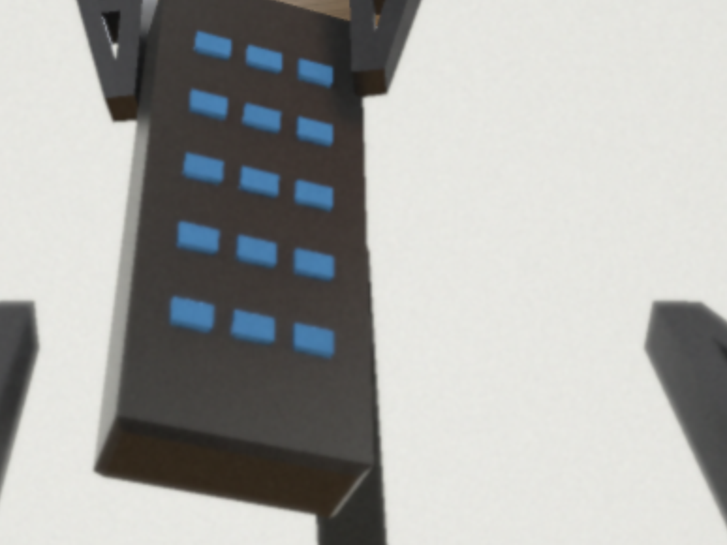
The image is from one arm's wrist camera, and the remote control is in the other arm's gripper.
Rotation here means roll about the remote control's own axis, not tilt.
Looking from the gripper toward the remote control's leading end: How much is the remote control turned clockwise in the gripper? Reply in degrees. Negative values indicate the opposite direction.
-27
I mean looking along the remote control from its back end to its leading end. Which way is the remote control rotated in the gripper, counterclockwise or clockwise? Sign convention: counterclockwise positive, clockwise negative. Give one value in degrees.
27
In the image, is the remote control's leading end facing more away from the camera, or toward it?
toward
